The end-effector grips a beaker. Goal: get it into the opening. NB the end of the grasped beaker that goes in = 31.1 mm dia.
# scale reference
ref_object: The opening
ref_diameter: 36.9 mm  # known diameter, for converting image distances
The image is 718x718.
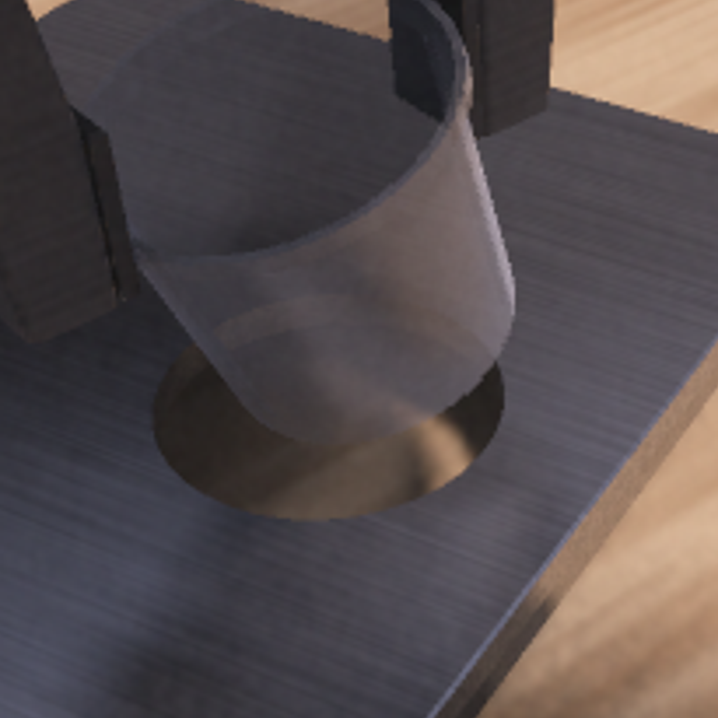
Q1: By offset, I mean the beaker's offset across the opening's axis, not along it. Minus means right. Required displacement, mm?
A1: 5 mm
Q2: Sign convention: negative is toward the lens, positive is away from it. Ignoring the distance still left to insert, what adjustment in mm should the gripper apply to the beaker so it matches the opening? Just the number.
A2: -2
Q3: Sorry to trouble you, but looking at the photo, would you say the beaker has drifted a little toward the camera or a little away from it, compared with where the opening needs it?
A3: away
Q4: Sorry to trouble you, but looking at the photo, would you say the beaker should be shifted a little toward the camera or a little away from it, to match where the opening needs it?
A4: toward
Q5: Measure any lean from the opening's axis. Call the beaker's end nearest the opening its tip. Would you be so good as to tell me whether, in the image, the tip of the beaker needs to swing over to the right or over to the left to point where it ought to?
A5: It needs to swing 15° over to the left.
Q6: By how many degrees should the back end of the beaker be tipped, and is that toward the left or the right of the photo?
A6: 15°, toward the right.
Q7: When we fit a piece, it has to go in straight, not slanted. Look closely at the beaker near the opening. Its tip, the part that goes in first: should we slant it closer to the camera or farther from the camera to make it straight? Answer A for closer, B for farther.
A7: A
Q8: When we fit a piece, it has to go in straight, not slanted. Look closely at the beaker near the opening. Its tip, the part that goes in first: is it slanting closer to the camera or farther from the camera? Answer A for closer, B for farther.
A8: B
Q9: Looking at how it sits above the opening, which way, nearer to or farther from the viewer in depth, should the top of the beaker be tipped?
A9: Away from the viewer
